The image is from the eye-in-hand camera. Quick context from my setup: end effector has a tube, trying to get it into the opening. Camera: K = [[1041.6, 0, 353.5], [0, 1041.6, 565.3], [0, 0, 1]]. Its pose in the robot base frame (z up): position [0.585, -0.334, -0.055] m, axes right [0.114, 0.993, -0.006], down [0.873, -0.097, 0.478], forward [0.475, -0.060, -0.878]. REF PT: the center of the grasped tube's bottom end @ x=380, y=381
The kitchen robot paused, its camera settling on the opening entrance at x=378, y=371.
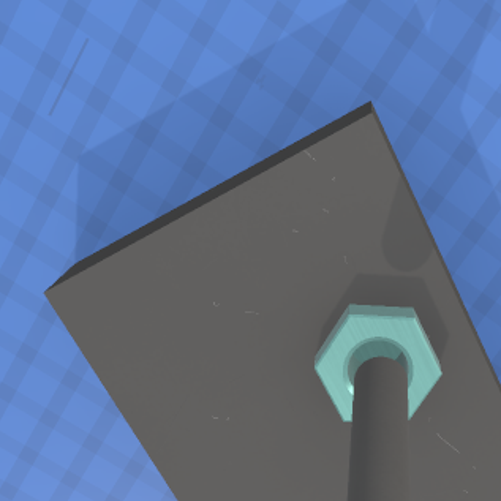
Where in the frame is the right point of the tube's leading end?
x=407, y=380

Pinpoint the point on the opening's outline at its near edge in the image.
x=376, y=341

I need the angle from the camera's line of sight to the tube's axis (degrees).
27°

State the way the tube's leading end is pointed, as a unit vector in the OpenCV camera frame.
[0.03, -0.60, 0.80]

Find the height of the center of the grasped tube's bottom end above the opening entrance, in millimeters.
14 mm

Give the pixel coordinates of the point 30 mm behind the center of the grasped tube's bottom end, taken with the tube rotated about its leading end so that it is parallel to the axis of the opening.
x=384, y=449

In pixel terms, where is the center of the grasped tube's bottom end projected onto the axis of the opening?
x=379, y=398

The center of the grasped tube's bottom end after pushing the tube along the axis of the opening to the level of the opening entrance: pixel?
x=379, y=355

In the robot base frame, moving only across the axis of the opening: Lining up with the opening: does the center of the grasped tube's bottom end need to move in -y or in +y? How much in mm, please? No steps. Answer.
-y, 1 mm

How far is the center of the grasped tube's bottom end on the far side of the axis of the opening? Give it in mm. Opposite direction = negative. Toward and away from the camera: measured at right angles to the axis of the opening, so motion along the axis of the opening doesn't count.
-3

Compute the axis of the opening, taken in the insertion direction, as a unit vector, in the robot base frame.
[0.00, 0.00, -1.00]

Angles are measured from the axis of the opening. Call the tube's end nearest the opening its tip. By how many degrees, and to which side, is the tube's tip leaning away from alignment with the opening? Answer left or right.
2 degrees, right

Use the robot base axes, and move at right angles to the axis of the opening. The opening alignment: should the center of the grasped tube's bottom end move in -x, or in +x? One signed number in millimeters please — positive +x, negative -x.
3

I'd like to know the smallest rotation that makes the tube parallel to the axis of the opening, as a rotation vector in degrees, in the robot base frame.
[-2, -8, 0]

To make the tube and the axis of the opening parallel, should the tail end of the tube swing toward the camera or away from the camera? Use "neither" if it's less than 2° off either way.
toward

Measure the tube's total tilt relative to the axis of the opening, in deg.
9°
